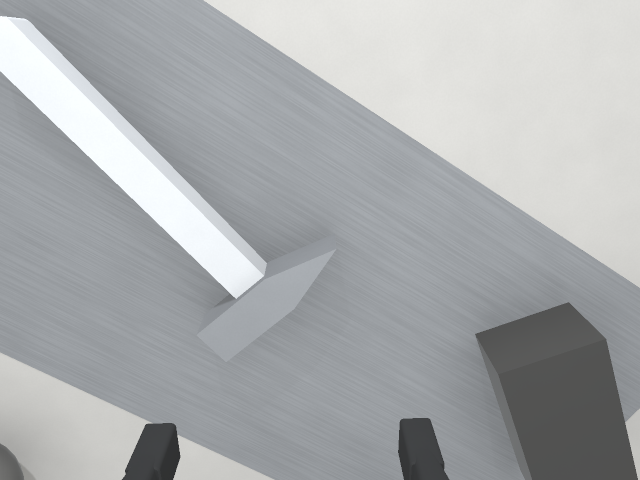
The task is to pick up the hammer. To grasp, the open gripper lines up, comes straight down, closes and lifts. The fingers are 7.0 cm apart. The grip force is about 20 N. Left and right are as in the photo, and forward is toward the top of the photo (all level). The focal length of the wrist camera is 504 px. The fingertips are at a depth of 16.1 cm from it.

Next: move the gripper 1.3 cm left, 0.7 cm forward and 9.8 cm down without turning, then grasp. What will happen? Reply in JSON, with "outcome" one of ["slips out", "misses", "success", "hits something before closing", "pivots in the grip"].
{"outcome": "success"}
